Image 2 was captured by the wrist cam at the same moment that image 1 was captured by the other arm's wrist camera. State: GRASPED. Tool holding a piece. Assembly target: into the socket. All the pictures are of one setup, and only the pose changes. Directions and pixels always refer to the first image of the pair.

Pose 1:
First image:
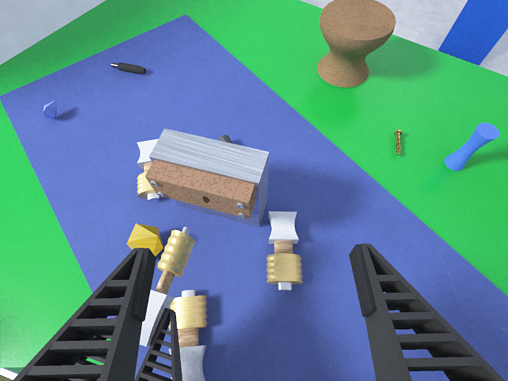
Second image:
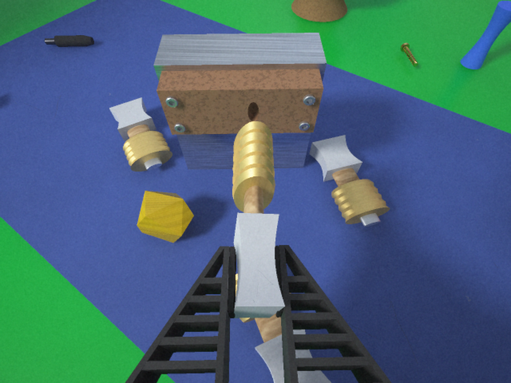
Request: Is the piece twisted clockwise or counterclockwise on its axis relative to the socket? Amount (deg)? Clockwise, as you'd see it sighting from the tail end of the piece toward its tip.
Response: clockwise, 7°
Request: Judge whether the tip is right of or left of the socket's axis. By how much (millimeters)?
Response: left, 4.3 mm
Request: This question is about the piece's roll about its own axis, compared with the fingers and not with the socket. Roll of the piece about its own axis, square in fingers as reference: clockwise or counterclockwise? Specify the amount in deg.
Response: clockwise, 7°
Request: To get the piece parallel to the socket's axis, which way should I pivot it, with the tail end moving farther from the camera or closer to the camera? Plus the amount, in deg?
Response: closer, 3°
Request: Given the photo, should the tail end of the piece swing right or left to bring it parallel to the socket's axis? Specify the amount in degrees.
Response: left, 1°
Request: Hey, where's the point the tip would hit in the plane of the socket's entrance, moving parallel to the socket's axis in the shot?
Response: [202, 192]
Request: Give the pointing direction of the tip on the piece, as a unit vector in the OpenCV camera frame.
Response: [0.28, -0.87, 0.41]

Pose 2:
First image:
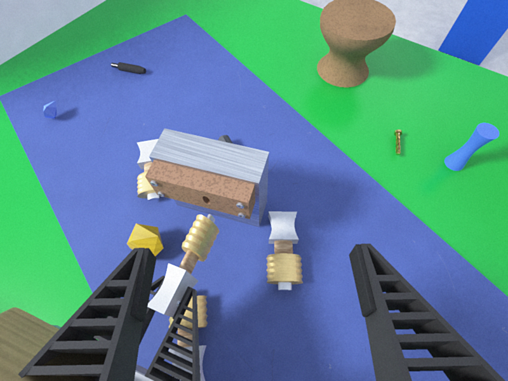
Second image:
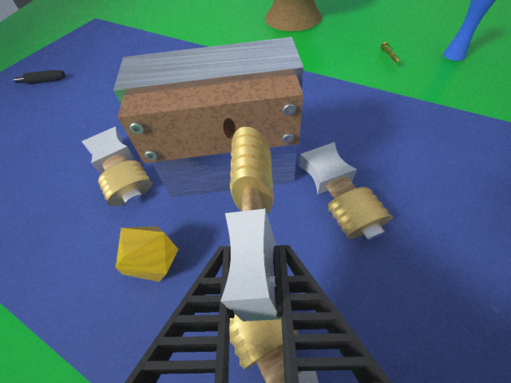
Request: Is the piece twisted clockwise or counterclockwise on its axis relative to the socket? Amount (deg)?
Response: counterclockwise, 7°
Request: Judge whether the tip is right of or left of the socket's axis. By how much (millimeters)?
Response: right, 7.7 mm
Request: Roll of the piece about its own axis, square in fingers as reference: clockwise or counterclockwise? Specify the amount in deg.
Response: counterclockwise, 10°
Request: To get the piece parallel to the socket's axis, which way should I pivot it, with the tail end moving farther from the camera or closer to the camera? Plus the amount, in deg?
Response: closer, 2°
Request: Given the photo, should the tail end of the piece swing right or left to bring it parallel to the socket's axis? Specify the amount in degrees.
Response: right, 5°
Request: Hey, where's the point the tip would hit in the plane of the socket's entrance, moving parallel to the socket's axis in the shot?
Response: [217, 202]
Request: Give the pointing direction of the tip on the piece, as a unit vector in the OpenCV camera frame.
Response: [0.37, -0.82, 0.43]

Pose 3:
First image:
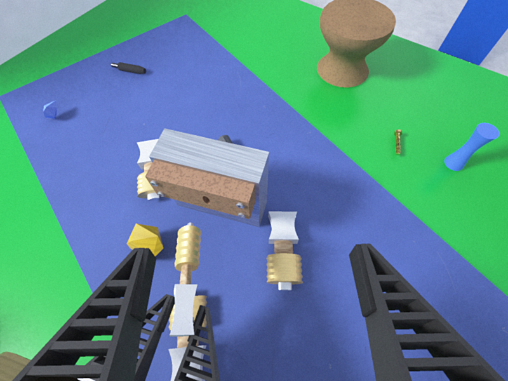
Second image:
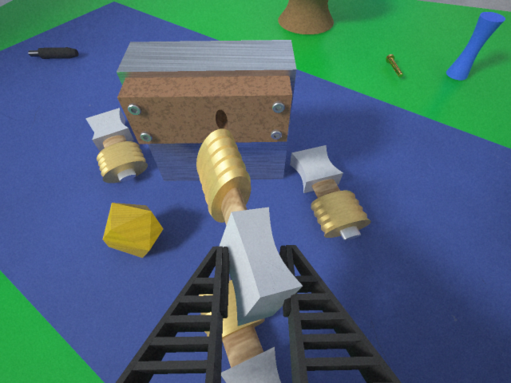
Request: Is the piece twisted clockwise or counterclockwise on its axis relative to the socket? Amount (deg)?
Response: clockwise, 16°
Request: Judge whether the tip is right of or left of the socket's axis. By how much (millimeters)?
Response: left, 3.5 mm
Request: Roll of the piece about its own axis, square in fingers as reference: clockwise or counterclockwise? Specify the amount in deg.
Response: clockwise, 16°
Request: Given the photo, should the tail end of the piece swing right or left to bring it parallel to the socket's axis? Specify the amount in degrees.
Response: left, 17°
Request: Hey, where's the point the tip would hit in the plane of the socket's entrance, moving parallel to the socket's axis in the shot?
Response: [202, 196]
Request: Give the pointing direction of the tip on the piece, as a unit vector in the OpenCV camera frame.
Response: [-0.02, -0.88, 0.47]

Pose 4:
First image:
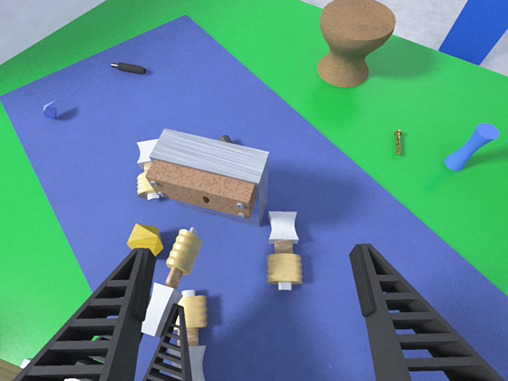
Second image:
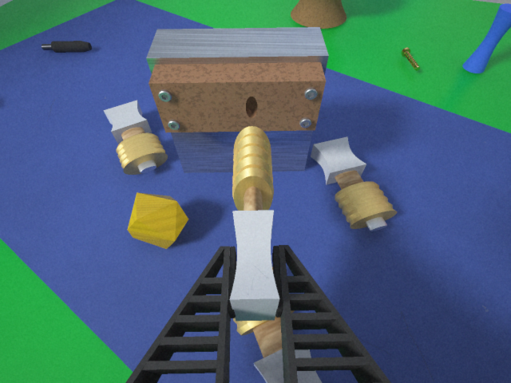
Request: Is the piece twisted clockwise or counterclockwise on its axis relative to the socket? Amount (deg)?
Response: 0°
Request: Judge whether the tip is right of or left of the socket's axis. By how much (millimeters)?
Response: 0.0 mm
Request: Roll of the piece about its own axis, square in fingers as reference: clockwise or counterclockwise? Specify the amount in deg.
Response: 0°
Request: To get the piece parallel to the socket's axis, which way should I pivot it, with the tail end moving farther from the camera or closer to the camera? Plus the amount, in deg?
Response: 0°
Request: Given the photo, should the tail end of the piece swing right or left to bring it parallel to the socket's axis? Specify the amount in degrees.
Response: 0°
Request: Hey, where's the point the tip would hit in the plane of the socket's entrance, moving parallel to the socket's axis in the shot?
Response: [206, 200]
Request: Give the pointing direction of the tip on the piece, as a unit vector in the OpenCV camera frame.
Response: [0.28, -0.85, 0.45]
